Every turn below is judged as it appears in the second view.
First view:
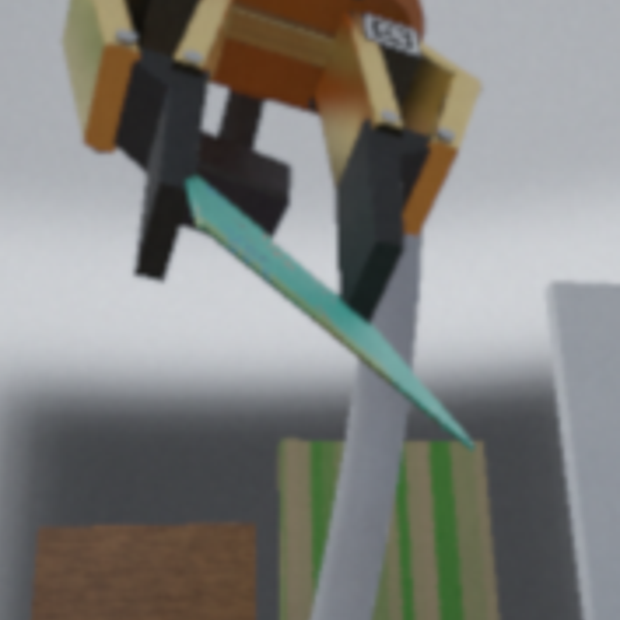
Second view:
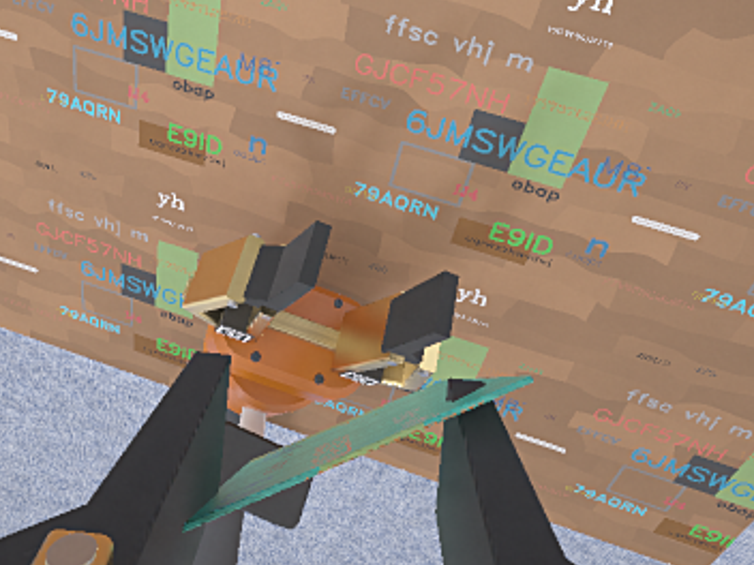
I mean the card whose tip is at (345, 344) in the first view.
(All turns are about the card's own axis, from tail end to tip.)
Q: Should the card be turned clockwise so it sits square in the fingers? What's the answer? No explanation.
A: Yes
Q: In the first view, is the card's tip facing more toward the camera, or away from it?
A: Toward
